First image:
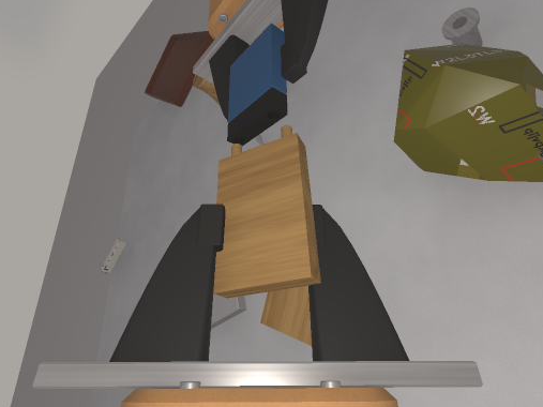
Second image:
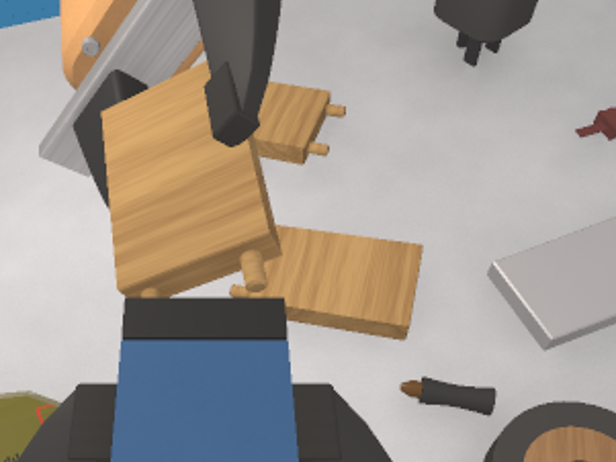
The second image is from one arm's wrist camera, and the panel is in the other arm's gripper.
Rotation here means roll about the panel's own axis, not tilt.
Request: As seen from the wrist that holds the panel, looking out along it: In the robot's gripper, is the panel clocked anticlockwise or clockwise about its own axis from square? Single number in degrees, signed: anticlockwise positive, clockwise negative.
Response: 28
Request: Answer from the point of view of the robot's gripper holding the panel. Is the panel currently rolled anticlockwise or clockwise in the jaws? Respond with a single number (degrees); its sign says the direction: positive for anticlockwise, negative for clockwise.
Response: 28
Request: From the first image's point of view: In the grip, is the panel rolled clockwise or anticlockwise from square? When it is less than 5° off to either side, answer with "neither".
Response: Anticlockwise
